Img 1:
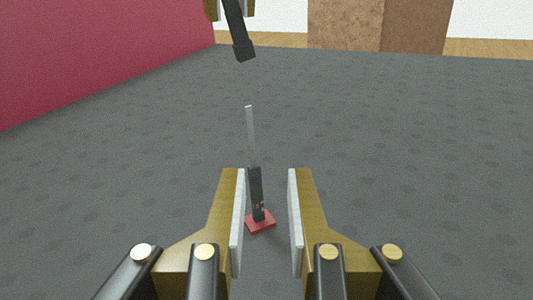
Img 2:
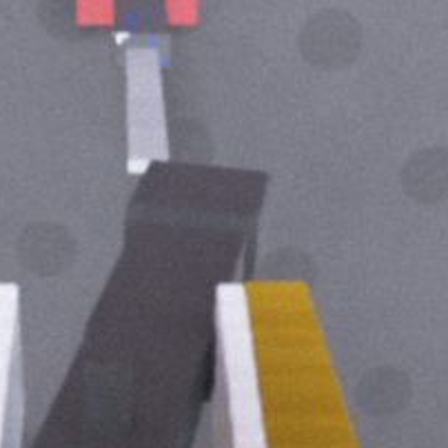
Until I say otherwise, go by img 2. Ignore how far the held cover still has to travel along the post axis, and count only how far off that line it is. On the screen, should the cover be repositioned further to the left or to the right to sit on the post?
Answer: It should be repositioned further to the left.

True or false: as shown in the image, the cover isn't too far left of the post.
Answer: True

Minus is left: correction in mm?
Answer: -6 mm

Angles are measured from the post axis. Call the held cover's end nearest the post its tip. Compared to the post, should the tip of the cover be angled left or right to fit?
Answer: Left.

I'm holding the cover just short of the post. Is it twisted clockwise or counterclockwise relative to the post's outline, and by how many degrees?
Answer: Clockwise, 2 degrees.

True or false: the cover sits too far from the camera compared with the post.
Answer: False

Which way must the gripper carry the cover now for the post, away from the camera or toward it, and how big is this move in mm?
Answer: Away from the camera, 8 mm.
